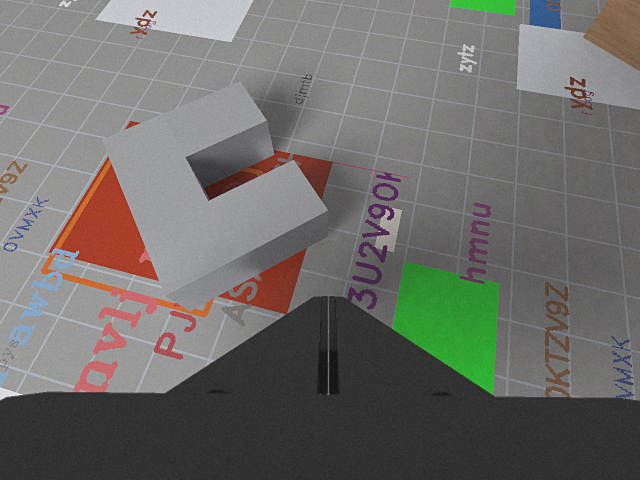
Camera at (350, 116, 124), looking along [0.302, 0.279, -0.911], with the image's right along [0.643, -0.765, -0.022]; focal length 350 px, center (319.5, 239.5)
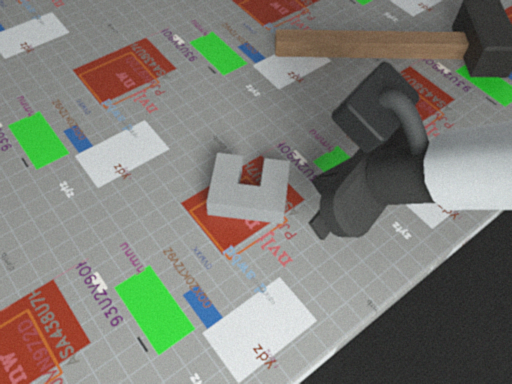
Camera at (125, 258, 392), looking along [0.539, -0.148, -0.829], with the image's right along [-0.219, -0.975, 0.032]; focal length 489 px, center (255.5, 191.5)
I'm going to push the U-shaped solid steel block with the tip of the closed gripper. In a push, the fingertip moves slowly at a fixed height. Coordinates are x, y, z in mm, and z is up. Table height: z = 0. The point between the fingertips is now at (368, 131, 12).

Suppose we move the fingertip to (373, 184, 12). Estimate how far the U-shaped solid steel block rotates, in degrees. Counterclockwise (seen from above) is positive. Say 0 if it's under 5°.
0
